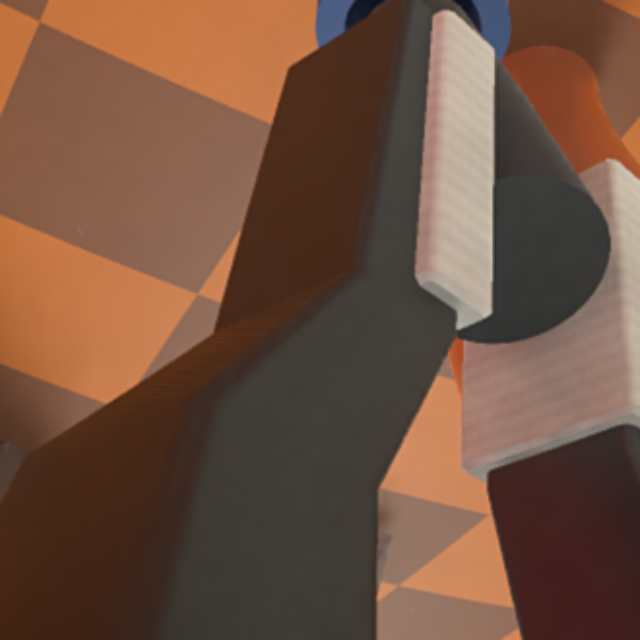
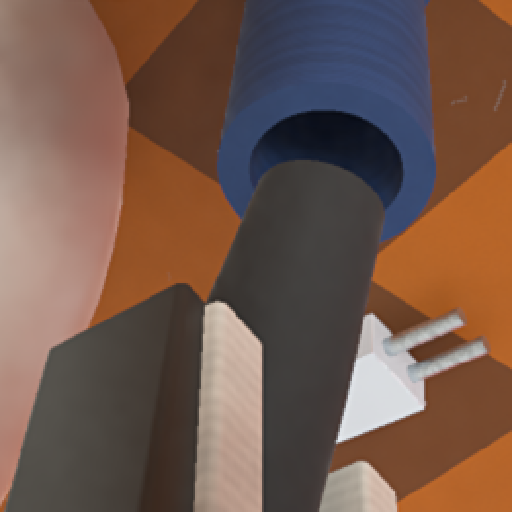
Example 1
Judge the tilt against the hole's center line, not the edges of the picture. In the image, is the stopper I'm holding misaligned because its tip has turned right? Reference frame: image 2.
Yes
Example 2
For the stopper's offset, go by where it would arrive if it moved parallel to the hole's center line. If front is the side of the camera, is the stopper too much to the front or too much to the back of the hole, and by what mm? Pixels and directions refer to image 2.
Too much to the back, 0.9 mm.
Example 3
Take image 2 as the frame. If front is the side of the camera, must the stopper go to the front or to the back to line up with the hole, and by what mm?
To the front, 0.9 mm.
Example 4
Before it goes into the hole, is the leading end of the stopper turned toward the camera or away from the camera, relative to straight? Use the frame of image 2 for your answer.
toward
